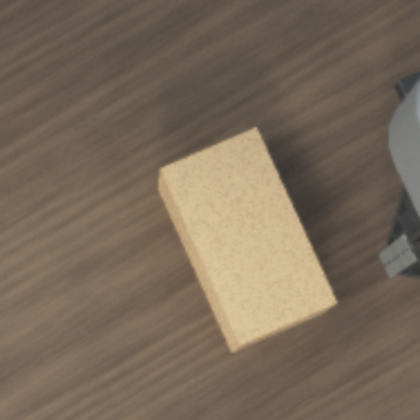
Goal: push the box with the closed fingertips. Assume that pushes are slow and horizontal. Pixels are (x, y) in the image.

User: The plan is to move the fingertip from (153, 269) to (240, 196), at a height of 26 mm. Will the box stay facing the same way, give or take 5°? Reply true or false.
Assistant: false
